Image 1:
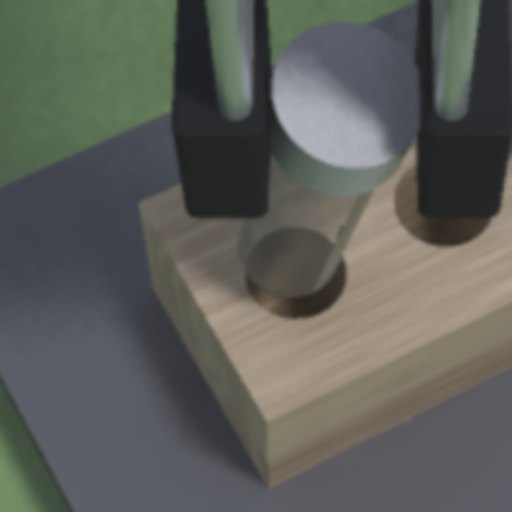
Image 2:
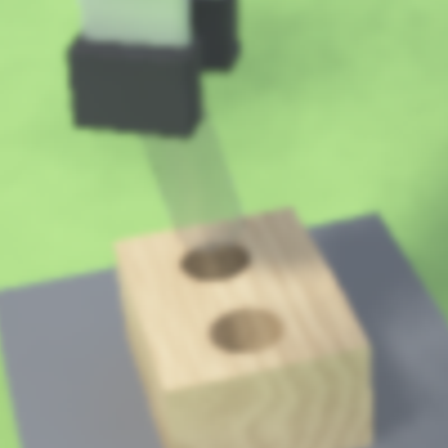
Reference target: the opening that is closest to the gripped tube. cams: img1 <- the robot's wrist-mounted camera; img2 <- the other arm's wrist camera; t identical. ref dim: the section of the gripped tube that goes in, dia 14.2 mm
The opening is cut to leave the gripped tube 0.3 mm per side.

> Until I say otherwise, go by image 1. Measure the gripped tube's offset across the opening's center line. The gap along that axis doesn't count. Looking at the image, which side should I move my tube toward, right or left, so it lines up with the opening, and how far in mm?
Right, 1.2 mm
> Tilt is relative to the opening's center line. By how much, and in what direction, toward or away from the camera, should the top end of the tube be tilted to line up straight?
9° away from the camera
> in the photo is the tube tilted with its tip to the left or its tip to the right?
left
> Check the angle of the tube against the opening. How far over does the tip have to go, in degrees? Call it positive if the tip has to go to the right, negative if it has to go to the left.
+8°
